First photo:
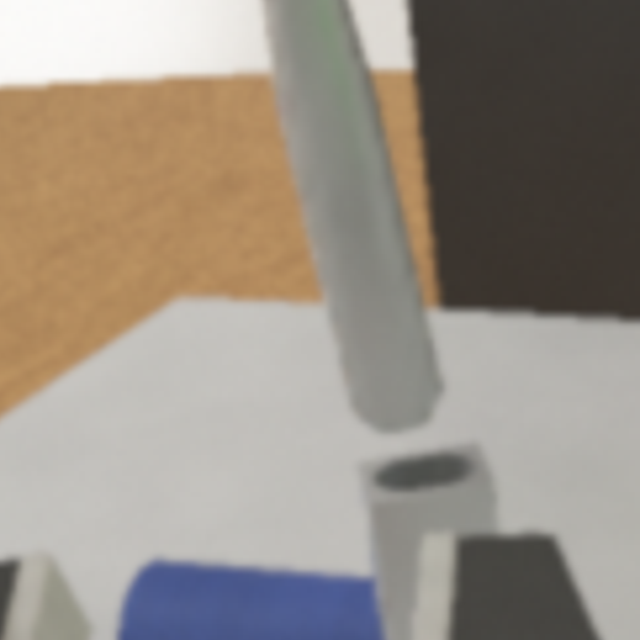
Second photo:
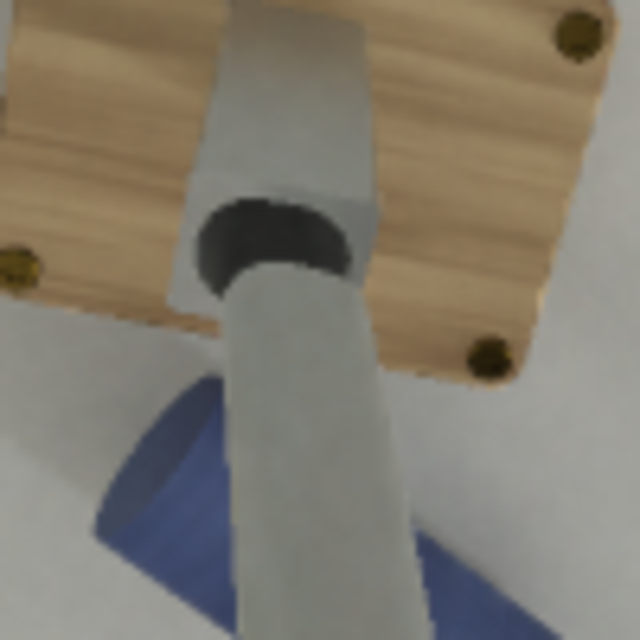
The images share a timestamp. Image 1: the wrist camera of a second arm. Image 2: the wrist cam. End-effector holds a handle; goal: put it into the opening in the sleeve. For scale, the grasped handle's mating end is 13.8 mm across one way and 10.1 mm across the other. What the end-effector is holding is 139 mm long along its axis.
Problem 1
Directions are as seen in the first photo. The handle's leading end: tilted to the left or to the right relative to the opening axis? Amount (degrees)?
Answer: 6° right

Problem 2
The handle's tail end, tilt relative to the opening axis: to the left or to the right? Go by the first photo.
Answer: Left

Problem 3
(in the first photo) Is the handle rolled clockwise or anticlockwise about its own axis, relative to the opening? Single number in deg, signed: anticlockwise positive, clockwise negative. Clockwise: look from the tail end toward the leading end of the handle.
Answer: -8

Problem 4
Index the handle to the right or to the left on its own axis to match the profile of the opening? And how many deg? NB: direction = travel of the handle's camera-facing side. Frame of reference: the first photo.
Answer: 8° right

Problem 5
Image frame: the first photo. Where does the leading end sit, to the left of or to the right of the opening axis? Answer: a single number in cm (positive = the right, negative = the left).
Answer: -0.2

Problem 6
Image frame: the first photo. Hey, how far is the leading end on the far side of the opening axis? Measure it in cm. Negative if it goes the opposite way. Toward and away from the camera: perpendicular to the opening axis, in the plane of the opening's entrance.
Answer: 0.0

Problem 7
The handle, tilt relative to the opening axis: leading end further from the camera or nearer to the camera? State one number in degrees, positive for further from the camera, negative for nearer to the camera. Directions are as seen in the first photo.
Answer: -4

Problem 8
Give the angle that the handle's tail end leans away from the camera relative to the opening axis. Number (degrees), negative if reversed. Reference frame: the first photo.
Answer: +4

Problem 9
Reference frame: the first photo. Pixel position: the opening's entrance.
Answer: x=424, y=472

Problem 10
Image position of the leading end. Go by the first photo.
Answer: x=403, y=424

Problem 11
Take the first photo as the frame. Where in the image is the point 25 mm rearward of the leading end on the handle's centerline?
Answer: x=364, y=261

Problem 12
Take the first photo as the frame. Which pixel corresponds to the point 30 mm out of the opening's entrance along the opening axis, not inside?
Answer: x=400, y=279

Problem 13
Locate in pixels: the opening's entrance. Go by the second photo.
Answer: x=272, y=258

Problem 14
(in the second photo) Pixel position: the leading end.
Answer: x=292, y=294

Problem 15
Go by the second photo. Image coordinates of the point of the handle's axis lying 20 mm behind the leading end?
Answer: x=306, y=408

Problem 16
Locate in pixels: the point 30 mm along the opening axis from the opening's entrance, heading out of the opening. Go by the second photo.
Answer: x=261, y=393

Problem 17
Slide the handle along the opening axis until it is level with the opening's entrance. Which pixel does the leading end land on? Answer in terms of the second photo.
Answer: x=294, y=262

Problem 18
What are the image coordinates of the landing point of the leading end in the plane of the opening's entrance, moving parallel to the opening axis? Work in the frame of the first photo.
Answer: x=410, y=474

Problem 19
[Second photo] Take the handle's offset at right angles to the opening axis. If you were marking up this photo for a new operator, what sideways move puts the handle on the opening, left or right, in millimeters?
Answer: Left, 2 mm
